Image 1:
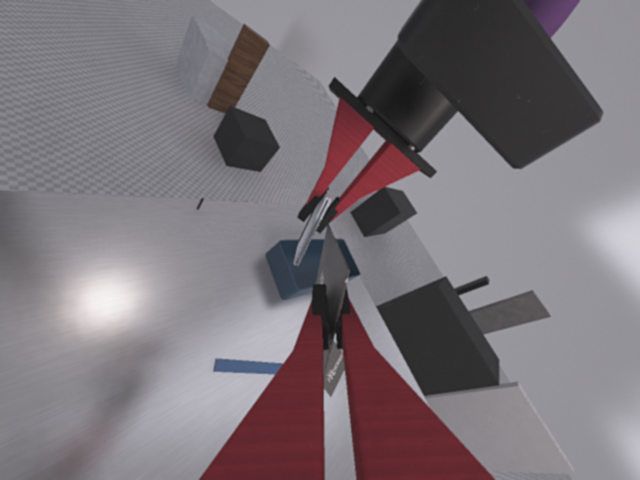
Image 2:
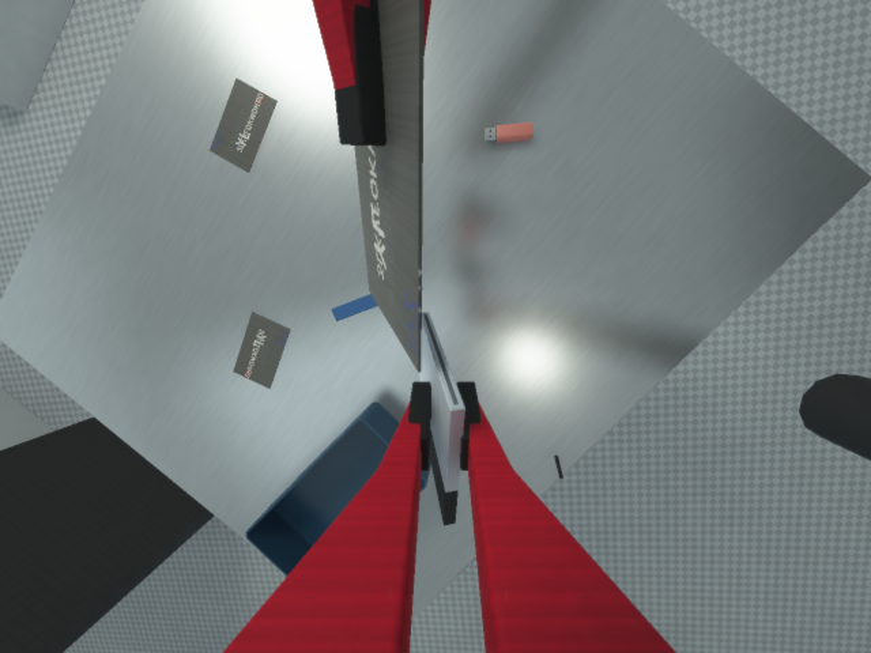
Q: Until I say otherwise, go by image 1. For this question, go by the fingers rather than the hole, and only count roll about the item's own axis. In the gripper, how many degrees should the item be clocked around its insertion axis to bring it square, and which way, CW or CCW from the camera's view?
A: 13° CCW
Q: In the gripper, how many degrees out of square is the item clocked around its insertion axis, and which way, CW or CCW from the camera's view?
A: 13° CW
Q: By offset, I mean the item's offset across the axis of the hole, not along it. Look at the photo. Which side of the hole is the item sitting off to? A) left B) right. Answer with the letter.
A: B
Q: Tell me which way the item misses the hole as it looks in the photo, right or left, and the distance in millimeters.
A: Right, 8.0 millimeters
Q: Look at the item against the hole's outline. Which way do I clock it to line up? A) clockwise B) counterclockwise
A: A
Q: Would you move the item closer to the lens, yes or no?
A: Yes
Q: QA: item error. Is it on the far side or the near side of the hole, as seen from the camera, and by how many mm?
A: Far side, 18.6 mm
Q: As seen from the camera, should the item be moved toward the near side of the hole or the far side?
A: near
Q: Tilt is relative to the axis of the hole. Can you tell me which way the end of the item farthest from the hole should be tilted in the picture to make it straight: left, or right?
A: Left
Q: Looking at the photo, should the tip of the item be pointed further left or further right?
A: It should be pointed further right.
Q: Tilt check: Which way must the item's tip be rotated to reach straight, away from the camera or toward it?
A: The tip must be rotated 6° toward the camera.
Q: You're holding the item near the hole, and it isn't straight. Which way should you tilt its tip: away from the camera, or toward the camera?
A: toward
